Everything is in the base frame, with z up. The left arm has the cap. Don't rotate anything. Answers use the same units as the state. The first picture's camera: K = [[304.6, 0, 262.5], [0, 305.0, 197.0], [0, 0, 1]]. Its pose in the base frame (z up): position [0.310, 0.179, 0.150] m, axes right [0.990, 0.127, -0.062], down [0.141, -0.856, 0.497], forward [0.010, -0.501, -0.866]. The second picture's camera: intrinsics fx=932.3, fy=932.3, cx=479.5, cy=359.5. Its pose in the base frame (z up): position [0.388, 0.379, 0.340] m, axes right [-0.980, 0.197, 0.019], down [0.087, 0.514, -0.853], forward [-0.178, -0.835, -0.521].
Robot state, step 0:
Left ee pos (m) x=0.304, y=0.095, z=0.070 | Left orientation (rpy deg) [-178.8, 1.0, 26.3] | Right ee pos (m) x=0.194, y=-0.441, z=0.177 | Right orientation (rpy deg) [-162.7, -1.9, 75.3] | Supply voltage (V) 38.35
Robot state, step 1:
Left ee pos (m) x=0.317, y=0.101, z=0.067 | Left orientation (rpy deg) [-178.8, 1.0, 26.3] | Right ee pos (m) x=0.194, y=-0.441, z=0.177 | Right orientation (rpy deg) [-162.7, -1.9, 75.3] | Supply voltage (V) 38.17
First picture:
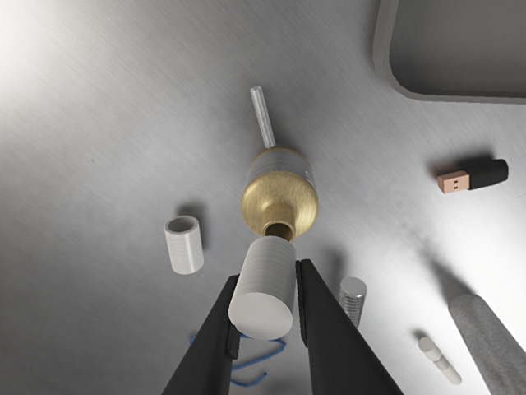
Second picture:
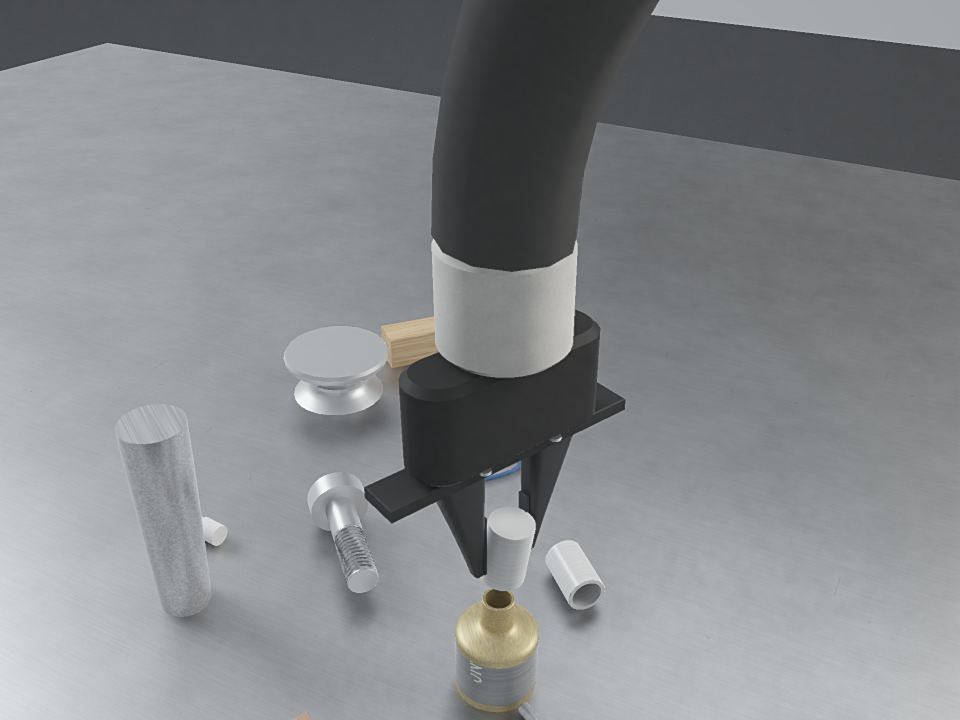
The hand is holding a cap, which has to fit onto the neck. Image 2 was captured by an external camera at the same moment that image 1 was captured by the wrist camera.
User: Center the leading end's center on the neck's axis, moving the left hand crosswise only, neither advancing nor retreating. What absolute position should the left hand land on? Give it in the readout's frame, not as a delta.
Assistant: x=0.319, y=0.104, z=0.067

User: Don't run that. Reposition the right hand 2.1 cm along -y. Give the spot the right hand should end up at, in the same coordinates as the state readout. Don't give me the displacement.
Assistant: x=0.194, y=-0.462, z=0.177
